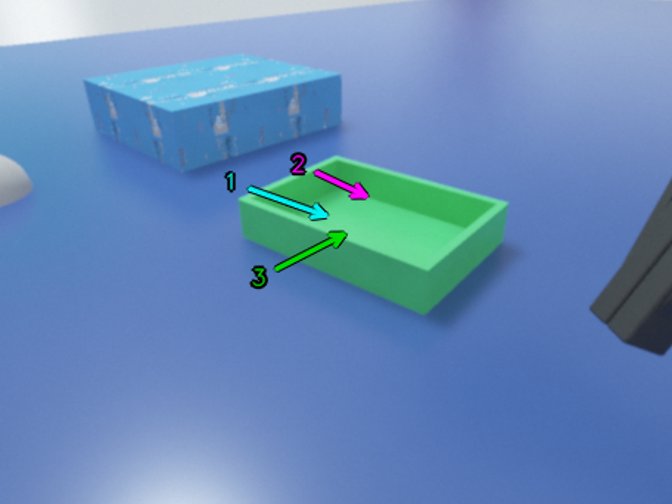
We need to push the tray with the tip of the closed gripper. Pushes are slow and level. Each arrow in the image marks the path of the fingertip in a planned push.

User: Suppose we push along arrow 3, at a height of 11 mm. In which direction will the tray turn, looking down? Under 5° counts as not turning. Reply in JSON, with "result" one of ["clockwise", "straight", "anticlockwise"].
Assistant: {"result": "straight"}
